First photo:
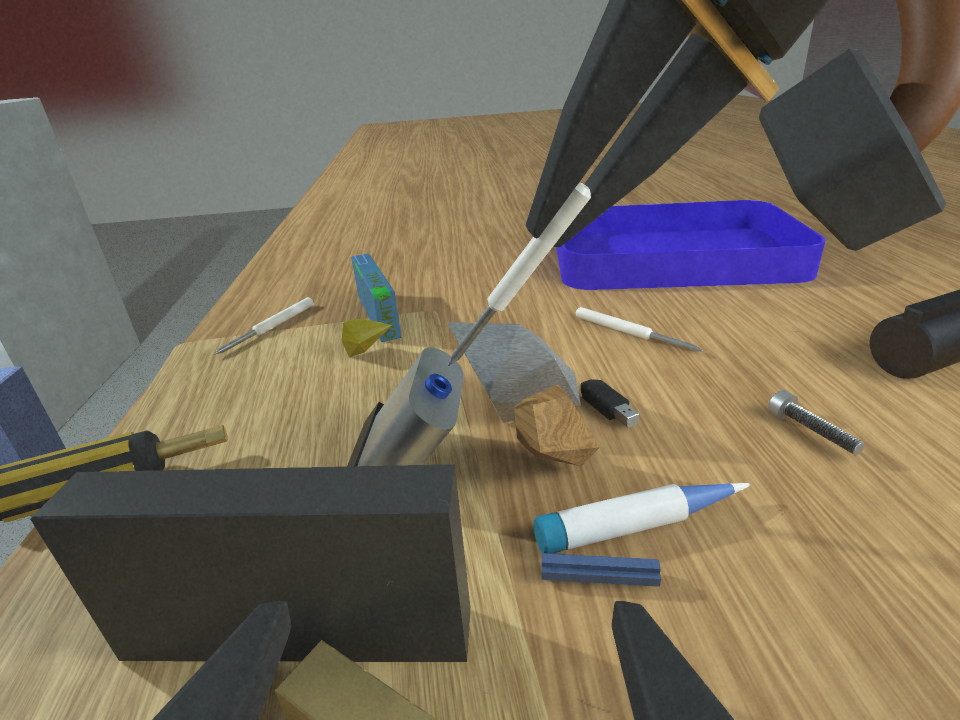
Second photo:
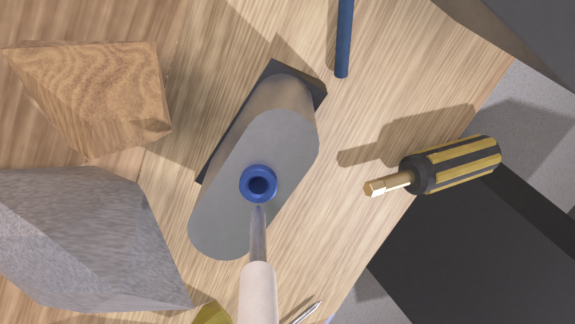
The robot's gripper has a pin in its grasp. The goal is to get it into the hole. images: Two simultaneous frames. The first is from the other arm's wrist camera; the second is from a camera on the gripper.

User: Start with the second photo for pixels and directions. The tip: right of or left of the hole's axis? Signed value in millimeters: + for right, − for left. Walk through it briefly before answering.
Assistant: Tip at (258, 206), hole at (257, 186)
Gap along the axis ≈ 9.1 mm
Pushed straight in, it lands at (259, 193)
Its miss has a component of 2.5 px right
Scale that way ≈ 3.0 px/mm
Offset = 2.5 / 3.0 = 0.8 mm
So: +0.8
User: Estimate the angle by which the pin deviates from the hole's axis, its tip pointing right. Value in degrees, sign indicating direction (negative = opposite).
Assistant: -3
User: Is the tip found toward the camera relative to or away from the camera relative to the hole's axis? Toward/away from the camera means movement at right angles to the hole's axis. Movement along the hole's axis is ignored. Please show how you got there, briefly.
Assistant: The second photo: tip at (258, 206), hole at (257, 186)
The first photo: tip at (448, 365), hole at (441, 382)
Let g be the gap along the axis, d the offset away from the second photo's camera, and s the offset to the right in the second photo
s ≈ 0.8 mm
In the second photo it looks 6.0 mm out along the axis: 0.44 g + 0.9 d - 0.01 s = 6.0
In the first photo it looks 8.5 mm out along the axis: 0.86 g + 0.4 d - 0.32 s = 8.5
Solving: g = 9.2 mm, d = 2.2 mm
So: Away
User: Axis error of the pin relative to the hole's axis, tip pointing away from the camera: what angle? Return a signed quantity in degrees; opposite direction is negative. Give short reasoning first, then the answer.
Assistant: If it were straight, the pin would be seen about 28° from end-on
It's seen about 25° from end-on
Its back end leans 28 - 25 = 3° toward the camera, so its tip points away from the camera
So: +3
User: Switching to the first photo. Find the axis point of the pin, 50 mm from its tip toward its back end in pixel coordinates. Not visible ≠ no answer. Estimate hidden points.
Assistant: (508, 287)
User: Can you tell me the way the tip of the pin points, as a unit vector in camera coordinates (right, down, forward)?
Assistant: [-0.54, 0.68, 0.51]
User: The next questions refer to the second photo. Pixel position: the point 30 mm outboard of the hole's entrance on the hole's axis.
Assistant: (251, 234)
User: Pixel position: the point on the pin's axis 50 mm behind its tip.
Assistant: (258, 300)
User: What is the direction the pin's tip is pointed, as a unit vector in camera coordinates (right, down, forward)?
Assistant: [-0.06, -0.34, 0.94]
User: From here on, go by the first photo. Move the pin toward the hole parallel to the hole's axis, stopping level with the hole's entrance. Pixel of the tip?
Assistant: (438, 379)
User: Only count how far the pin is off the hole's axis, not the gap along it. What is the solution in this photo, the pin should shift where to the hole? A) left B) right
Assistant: B
